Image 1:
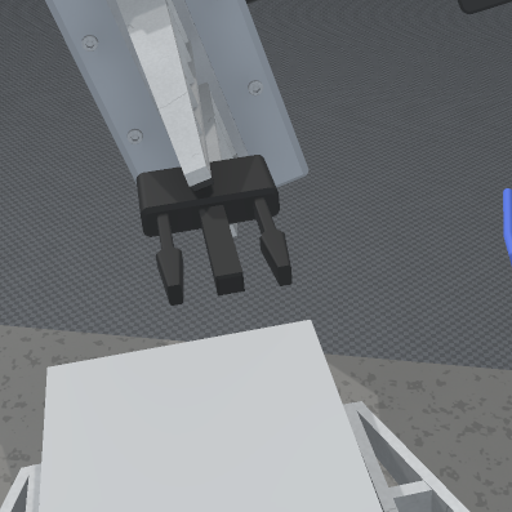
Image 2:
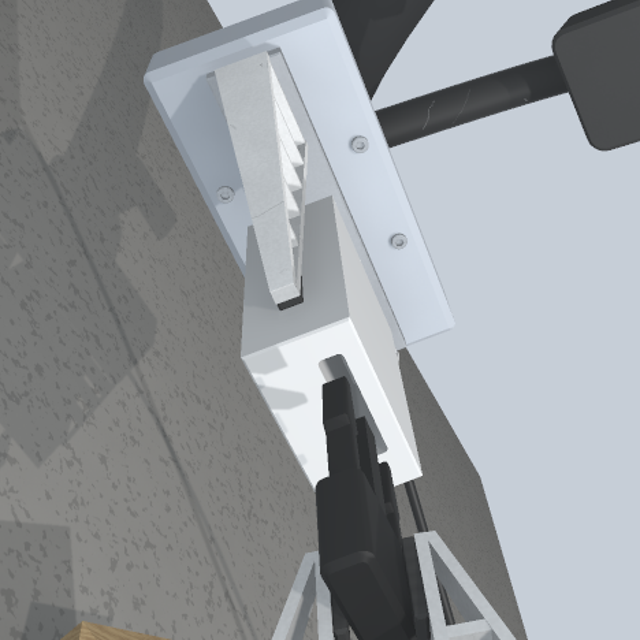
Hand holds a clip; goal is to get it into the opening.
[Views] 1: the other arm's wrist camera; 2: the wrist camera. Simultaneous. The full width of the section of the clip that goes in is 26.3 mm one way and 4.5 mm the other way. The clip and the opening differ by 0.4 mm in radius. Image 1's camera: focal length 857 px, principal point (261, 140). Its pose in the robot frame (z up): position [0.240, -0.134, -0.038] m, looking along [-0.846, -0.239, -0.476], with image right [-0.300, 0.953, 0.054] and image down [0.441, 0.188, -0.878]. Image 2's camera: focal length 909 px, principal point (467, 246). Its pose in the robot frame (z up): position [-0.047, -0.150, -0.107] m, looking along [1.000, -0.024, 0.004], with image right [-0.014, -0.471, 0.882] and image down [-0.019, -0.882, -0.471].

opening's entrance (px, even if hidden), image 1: (195, 370)
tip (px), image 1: (230, 285)
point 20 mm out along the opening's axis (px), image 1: (184, 300)
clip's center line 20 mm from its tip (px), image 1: (216, 230)
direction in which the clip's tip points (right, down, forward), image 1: [0.19, 0.43, -0.88]
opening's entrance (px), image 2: (354, 408)
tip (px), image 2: (357, 429)
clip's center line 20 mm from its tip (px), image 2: (367, 507)
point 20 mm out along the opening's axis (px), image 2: (362, 474)
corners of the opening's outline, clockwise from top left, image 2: (316, 362), (342, 352), (389, 450), (365, 460)
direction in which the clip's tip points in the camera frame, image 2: [-0.18, -0.46, 0.87]
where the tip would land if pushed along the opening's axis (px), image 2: (349, 370)
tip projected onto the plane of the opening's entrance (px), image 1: (247, 349)
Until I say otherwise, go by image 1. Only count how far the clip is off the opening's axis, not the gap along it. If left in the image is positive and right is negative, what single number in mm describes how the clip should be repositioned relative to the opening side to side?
+9.2 mm
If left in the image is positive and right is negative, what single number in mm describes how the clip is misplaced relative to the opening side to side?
-9.2 mm
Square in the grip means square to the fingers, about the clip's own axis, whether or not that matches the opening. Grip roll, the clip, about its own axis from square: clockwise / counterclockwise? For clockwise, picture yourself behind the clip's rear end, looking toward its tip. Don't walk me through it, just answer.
counterclockwise
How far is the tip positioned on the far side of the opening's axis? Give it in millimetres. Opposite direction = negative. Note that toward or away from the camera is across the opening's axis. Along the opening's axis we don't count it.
-2.0
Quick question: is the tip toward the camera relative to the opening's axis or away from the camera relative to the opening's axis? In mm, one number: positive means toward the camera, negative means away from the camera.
2.0
